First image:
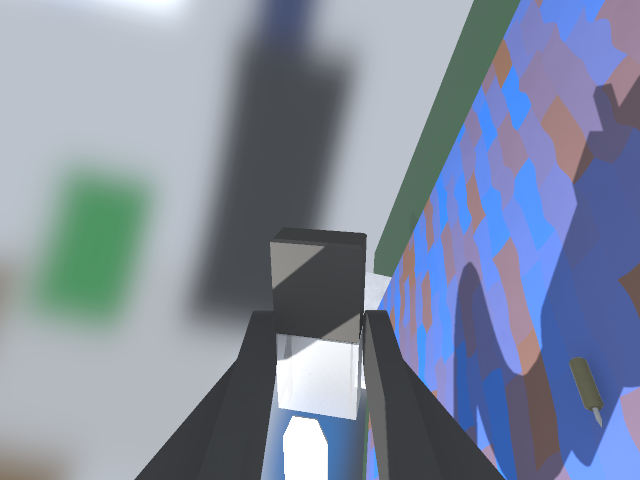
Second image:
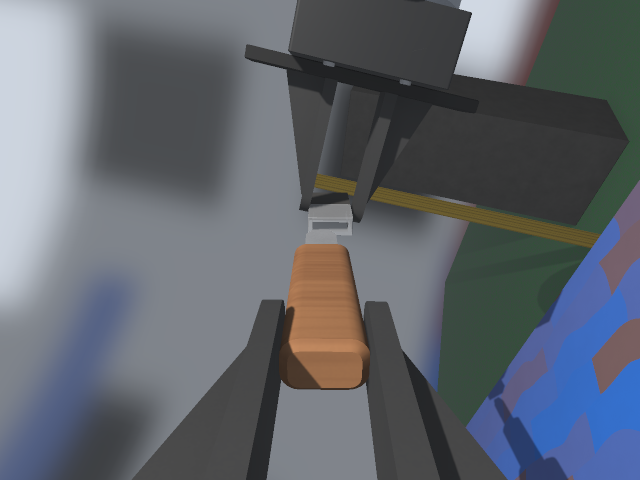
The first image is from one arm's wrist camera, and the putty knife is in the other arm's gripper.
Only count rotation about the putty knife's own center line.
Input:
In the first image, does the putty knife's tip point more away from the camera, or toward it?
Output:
Toward
